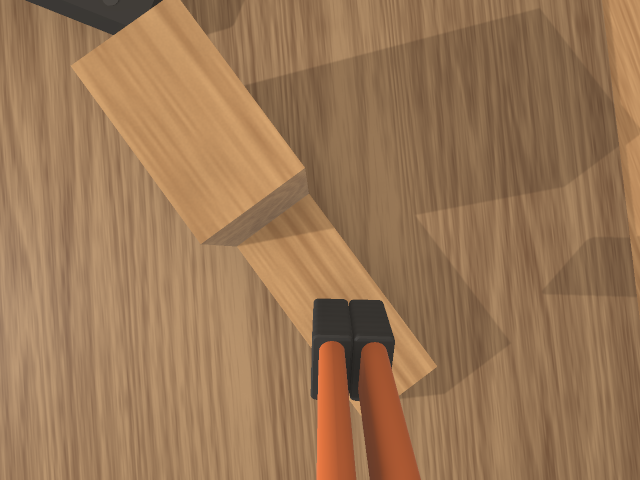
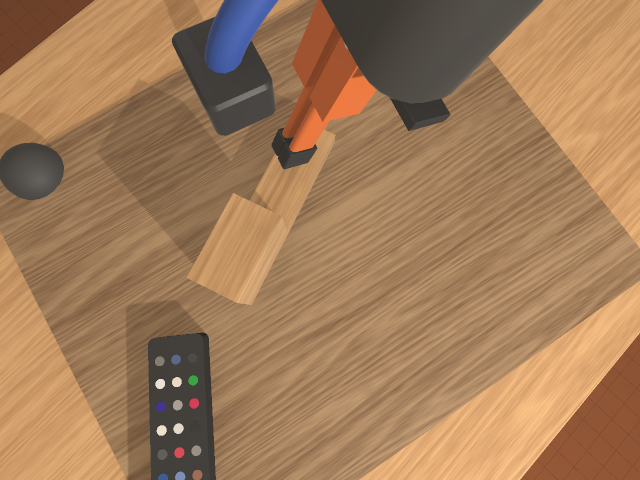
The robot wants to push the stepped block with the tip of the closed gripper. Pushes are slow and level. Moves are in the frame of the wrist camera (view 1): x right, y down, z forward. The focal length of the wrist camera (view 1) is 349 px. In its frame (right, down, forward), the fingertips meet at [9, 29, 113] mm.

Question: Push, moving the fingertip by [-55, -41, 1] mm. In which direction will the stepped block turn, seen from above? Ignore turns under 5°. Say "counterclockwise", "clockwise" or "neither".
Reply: clockwise

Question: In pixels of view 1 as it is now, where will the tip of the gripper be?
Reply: [177, 202]

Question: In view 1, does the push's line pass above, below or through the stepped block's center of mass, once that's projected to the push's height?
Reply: Below it
